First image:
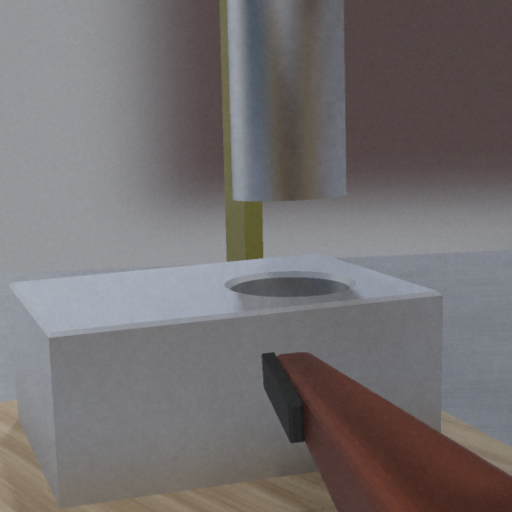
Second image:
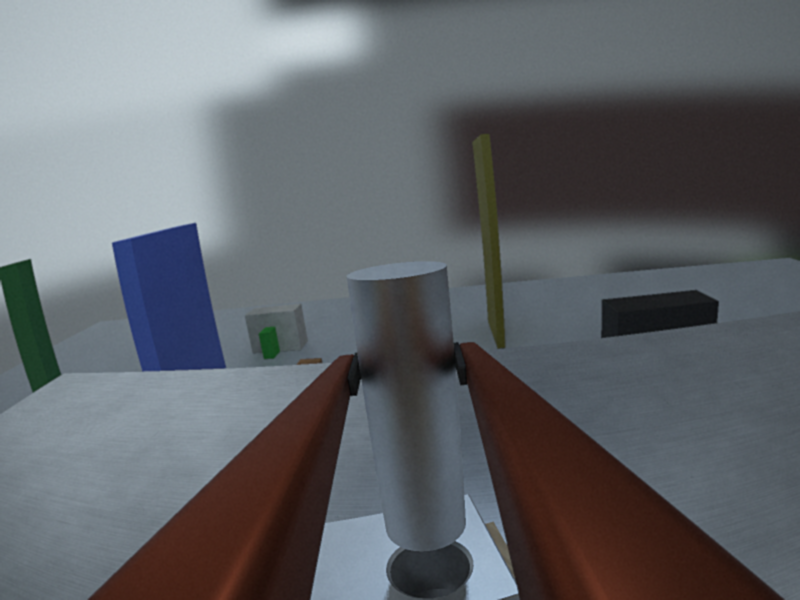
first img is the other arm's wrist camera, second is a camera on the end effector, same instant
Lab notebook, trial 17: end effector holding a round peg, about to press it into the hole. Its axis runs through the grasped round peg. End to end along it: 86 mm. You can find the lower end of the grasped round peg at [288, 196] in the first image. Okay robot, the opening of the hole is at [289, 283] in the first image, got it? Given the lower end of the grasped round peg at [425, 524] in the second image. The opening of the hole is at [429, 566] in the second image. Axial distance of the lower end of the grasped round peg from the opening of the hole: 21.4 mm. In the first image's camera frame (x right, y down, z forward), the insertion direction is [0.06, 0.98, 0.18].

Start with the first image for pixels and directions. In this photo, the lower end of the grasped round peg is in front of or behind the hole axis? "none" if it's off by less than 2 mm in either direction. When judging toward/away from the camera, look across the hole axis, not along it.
none

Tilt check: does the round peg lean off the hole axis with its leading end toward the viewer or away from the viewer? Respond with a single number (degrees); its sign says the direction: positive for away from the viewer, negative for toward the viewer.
-2.4

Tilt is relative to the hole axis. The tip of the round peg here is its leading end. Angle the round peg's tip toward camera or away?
away
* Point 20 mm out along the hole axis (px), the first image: [287, 202]
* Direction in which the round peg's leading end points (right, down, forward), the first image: [0.06, 0.99, 0.14]
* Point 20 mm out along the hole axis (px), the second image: [425, 528]
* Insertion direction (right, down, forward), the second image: [0.11, 0.96, 0.25]
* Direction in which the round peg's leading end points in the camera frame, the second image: [0.11, 0.97, 0.21]
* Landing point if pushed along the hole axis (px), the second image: [430, 565]
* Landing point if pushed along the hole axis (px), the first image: [290, 282]

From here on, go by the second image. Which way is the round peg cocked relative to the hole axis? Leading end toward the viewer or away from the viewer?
Toward

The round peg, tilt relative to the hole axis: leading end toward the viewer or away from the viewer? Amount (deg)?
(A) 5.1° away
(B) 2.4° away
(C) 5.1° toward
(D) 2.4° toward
D
